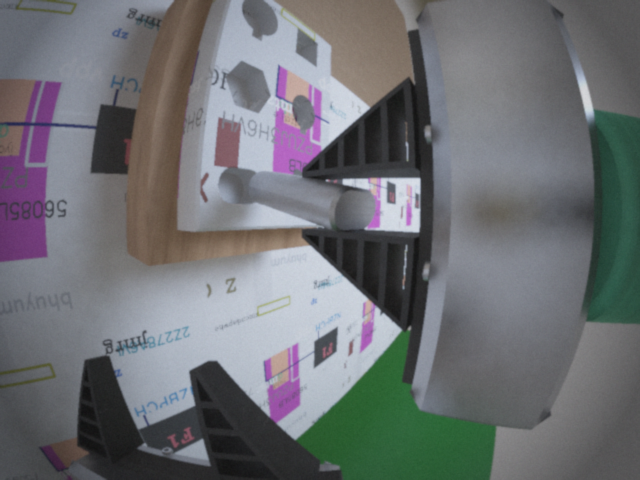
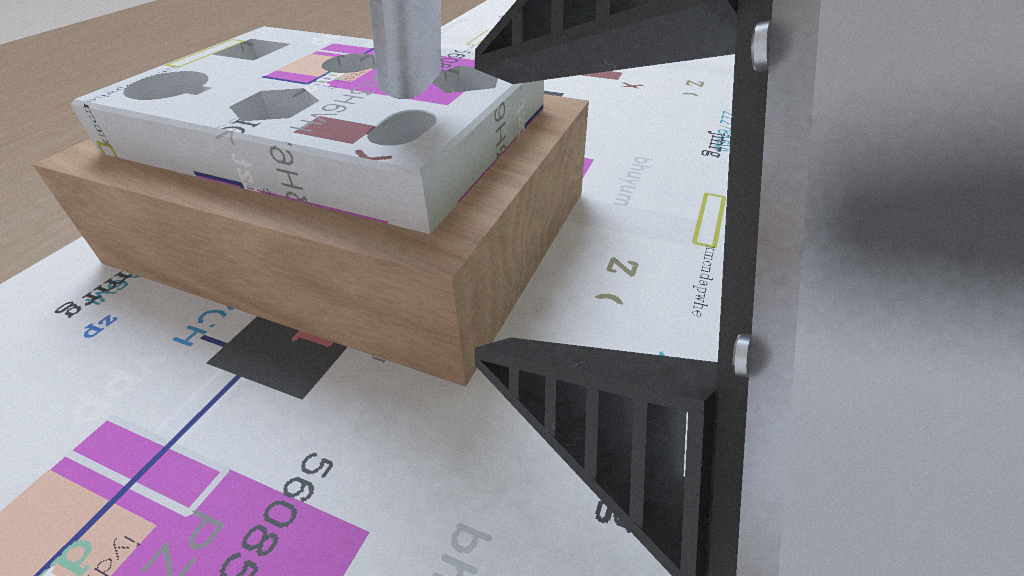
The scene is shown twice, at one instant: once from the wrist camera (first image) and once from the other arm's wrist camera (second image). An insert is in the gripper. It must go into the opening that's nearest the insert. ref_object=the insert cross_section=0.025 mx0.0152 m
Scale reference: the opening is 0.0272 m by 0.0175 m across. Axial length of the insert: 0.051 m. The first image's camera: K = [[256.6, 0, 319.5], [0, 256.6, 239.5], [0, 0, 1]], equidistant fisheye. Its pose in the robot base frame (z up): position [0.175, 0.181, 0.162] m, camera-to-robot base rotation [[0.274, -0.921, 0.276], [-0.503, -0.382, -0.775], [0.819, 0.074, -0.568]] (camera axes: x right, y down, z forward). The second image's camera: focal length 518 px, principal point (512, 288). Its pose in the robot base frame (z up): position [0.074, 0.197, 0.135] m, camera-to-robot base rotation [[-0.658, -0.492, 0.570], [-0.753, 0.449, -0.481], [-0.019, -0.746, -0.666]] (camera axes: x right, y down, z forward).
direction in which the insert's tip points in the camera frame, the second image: [-0.12, 0.57, 0.81]
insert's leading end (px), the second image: (410, 79)
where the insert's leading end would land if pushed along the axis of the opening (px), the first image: (252, 189)
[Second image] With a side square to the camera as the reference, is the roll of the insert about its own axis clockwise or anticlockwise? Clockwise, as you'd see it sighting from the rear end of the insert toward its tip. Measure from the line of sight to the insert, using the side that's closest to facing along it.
clockwise
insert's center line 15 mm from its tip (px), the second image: (408, 33)
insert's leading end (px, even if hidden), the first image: (270, 187)
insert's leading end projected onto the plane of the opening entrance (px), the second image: (415, 118)
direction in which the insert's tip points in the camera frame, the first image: [-0.70, -0.29, 0.65]
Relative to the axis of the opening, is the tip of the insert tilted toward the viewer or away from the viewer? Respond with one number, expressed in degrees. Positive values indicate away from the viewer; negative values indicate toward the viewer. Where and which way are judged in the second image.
14.4
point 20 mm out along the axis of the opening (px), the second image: (392, 63)
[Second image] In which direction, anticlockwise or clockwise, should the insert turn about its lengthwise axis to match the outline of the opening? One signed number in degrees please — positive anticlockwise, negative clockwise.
-1.7
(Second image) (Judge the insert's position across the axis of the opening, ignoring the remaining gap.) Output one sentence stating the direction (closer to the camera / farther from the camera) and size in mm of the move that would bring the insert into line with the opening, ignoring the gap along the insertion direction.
Move it 5 mm closer to the camera.
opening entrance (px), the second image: (402, 126)
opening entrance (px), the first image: (241, 186)
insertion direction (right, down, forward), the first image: [-0.82, -0.07, 0.57]
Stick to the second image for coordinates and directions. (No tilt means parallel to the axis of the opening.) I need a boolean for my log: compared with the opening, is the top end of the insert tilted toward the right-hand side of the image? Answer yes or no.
yes
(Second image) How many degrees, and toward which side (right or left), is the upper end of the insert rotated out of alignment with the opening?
5.0° to the right
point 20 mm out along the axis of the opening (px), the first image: (269, 183)
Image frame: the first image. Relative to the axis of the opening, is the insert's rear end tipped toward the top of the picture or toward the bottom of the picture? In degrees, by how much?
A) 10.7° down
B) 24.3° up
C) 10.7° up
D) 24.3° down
A
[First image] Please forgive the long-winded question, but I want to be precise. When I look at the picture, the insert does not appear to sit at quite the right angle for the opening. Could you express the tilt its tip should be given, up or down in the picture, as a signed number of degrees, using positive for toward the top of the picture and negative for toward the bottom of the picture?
-10.7°
